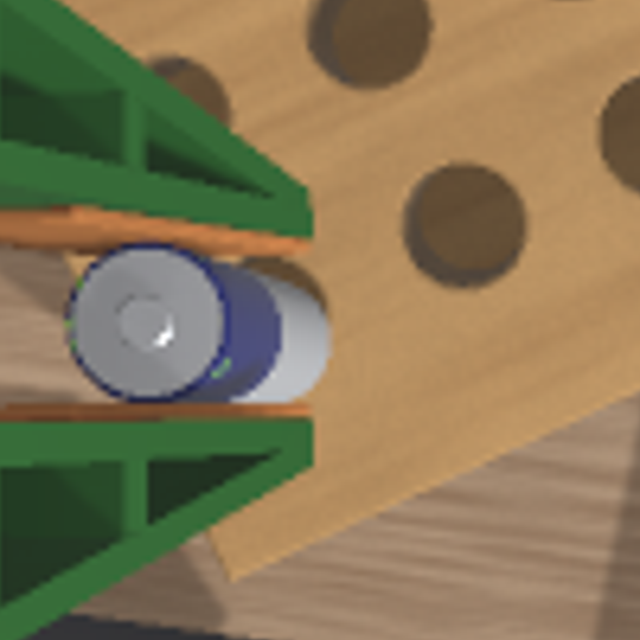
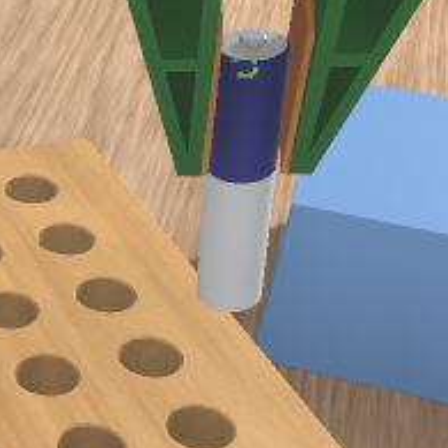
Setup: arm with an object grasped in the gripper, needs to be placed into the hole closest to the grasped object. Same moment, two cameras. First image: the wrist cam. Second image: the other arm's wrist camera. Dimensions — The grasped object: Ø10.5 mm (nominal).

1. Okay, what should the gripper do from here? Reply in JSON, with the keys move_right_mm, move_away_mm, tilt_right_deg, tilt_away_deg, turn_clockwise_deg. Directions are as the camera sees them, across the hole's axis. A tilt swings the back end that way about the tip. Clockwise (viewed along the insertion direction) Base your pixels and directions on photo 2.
{"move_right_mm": 0.7, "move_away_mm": -3.9, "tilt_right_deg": 7, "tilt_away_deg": 3, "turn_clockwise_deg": 0}
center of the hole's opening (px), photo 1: (263, 317)
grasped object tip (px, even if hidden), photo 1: (268, 342)
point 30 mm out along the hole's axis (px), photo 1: (211, 347)
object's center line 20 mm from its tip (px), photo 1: (221, 334)
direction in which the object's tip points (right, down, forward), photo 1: [-0.06, 0.01, 1.00]
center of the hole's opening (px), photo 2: (200, 426)
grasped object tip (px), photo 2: (228, 294)
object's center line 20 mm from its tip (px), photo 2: (238, 189)
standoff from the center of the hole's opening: 25.5 mm
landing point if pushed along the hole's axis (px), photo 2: (199, 412)
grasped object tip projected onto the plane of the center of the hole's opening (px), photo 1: (305, 317)

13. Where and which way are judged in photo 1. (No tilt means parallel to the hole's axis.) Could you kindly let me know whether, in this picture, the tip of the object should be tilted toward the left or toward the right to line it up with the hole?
The tip should be tilted toward the left.

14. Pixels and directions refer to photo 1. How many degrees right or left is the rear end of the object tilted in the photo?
1.9° left.
